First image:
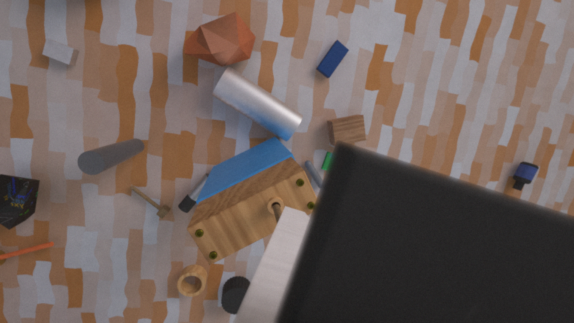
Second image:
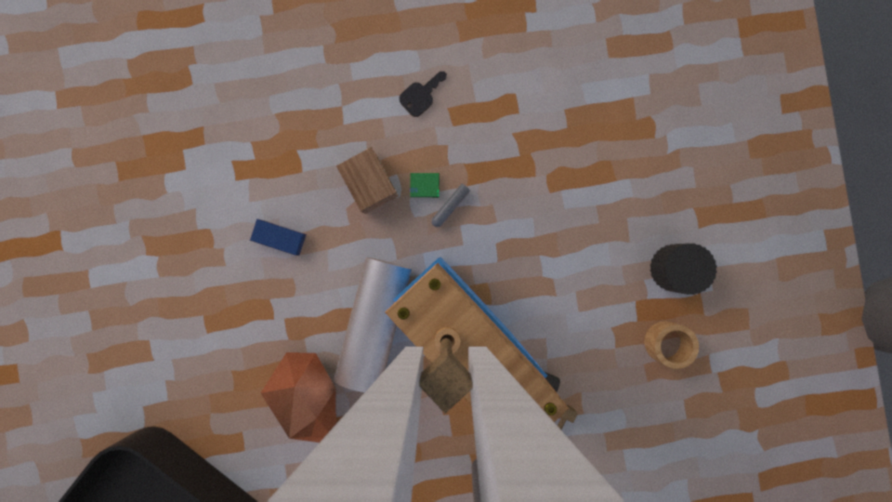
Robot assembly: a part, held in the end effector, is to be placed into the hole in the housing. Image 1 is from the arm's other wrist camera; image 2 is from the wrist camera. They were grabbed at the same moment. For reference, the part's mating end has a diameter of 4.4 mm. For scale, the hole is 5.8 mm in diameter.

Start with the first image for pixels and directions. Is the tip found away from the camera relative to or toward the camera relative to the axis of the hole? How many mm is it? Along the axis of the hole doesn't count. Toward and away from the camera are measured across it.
Toward, 0.6 mm
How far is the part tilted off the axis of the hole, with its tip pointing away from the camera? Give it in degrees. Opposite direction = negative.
0
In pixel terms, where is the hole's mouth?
[275, 206]
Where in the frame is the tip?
[276, 207]
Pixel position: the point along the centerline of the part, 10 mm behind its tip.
[278, 214]
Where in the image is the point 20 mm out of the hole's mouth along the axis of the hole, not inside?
[280, 220]
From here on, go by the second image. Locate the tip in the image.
[446, 344]
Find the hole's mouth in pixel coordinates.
[447, 341]
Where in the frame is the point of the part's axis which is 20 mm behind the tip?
[446, 357]
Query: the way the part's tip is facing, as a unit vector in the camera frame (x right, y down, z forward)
[0.00, 0.01, 1.00]
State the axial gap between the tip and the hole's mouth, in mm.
3.4 mm
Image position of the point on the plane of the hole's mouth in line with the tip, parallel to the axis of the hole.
[446, 342]
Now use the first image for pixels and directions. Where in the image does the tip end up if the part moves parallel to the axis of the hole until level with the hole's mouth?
[275, 205]
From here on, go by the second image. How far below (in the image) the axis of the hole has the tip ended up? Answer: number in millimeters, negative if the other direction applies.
0.3
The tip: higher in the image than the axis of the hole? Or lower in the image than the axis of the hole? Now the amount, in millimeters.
Lower, 0.3 mm
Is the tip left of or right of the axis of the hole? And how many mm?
Left, 0.5 mm
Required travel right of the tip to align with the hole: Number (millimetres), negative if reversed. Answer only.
0.5
